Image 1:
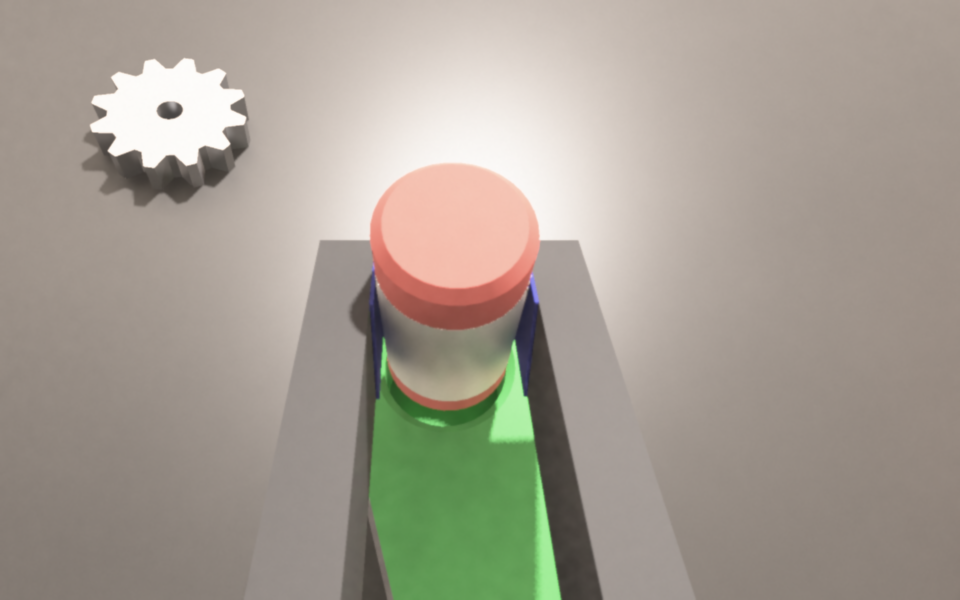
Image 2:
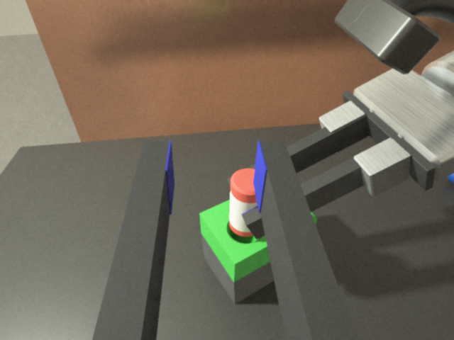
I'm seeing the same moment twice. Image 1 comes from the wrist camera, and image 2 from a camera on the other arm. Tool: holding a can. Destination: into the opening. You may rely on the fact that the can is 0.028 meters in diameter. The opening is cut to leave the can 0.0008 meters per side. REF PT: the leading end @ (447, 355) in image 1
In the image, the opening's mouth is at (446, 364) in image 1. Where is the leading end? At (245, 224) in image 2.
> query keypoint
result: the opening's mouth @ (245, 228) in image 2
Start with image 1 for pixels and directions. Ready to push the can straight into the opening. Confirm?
Yes. It's lined up and straight, so guide it straight in.

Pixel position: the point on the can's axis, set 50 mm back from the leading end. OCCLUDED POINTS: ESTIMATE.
(454, 241)

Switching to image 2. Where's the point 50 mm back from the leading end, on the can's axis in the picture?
(249, 184)

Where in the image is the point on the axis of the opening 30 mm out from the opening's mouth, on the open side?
(247, 205)

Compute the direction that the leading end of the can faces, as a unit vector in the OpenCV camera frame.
[-0.02, 0.73, 0.69]

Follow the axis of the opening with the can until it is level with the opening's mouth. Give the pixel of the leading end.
(245, 227)

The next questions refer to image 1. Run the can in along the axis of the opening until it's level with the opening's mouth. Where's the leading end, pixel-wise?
(447, 363)
